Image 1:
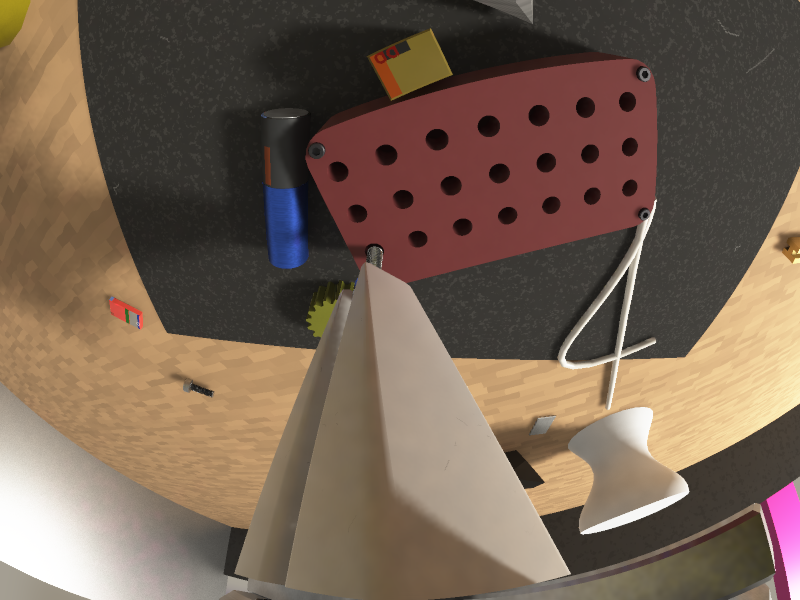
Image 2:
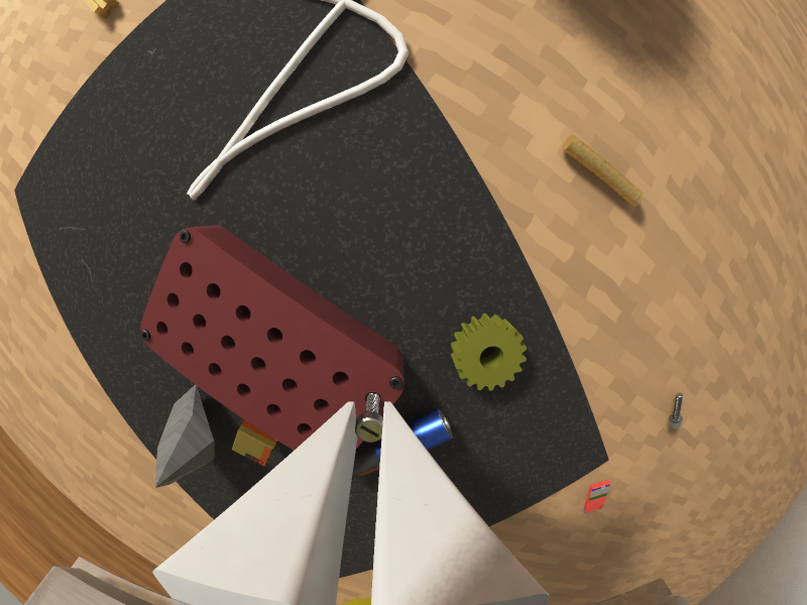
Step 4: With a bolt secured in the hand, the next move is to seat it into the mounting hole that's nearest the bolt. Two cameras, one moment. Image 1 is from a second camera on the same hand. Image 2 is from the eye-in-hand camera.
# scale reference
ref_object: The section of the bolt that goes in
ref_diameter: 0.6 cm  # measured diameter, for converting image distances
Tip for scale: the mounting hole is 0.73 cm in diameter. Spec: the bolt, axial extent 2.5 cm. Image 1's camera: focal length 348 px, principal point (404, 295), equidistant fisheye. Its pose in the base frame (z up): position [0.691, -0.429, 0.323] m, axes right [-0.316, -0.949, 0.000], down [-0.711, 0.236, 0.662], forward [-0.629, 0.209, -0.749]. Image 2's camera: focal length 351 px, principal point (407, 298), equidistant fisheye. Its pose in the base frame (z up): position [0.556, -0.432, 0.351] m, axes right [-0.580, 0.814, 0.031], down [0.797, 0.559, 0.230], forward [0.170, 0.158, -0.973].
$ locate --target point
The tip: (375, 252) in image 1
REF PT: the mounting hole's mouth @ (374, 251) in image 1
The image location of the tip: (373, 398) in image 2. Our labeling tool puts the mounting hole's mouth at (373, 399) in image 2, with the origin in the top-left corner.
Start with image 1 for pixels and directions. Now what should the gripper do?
It's lined up and straight, so guide it straight in.
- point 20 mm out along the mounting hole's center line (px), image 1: (370, 285)
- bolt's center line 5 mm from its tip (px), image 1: (374, 260)
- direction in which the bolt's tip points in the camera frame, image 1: [0.00, -0.66, 0.75]
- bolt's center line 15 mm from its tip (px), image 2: (371, 416)
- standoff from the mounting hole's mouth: 0.2 mm
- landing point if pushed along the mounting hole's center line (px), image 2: (373, 398)
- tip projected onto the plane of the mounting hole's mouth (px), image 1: (375, 252)
